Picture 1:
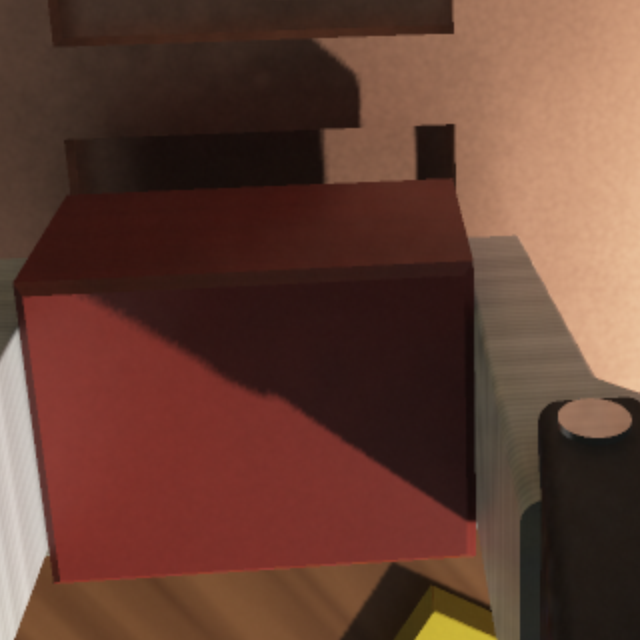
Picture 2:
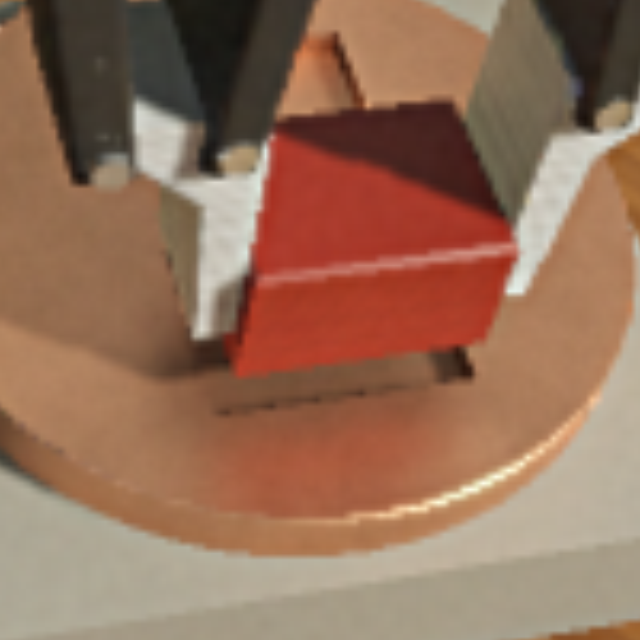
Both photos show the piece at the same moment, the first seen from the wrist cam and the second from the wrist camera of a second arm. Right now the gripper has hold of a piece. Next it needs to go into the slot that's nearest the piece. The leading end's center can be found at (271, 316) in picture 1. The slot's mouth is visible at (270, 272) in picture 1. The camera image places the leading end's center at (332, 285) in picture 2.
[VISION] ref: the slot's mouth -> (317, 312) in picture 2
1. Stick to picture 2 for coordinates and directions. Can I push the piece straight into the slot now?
Yes. It's lined up and straight, so guide it straight in.
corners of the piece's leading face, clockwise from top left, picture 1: (78, 199), (442, 184), (447, 424), (106, 443)
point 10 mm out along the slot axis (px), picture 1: (264, 316)
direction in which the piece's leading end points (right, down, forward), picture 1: [-0.08, -0.30, 0.95]
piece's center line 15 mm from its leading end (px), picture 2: (351, 213)
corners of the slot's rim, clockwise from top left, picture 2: (163, 248), (412, 217), (477, 378), (215, 416)
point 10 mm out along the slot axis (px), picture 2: (329, 267)
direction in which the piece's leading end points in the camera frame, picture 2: [-0.08, 0.53, 0.84]
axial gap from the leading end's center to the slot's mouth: 8 mm
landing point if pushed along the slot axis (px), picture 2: (323, 319)
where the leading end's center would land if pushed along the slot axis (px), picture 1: (275, 283)
